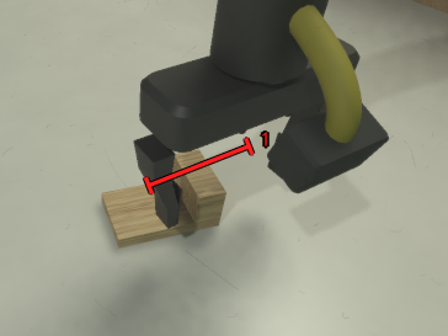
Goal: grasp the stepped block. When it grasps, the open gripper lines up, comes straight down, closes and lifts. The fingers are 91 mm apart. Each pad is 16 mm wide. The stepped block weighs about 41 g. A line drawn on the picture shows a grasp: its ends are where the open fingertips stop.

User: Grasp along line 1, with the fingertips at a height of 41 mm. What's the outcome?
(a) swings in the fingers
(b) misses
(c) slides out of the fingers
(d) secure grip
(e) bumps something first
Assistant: b
